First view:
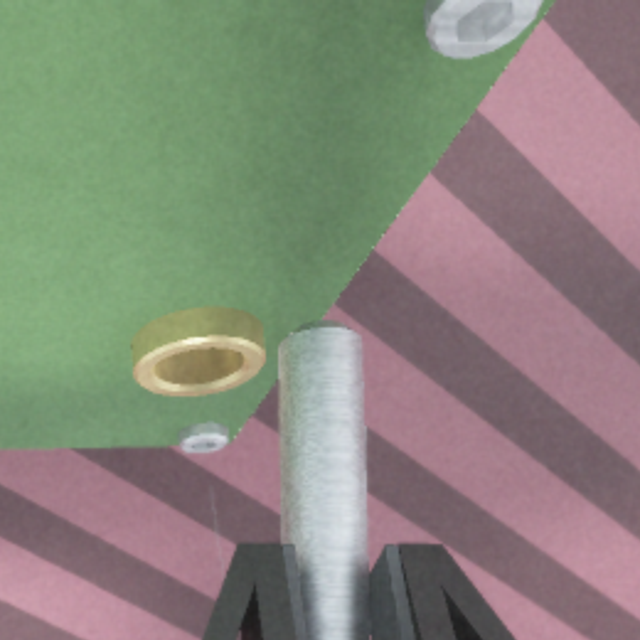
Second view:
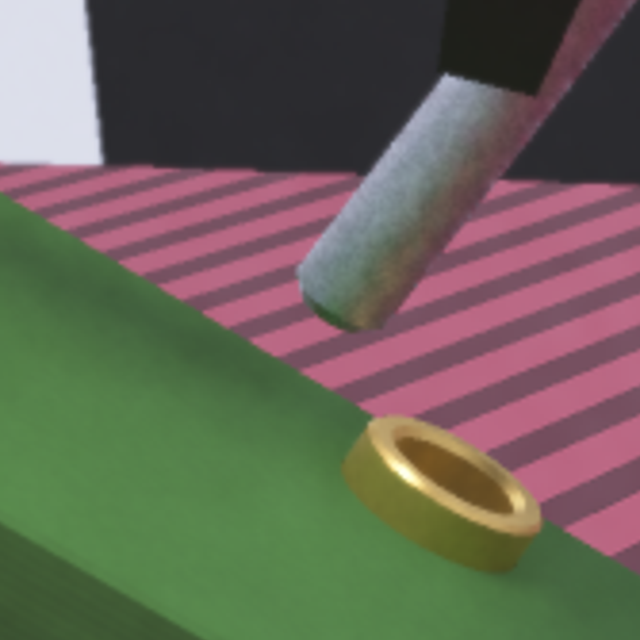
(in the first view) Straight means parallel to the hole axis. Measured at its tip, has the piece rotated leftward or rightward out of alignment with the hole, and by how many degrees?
Rightward, 5°
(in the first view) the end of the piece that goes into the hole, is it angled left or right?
right
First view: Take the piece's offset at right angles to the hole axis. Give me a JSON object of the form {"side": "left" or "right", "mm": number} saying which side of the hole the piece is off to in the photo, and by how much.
{"side": "right", "mm": 12}
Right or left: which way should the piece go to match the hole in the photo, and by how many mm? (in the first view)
Left, 12 mm
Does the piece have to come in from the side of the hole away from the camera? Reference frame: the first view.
No
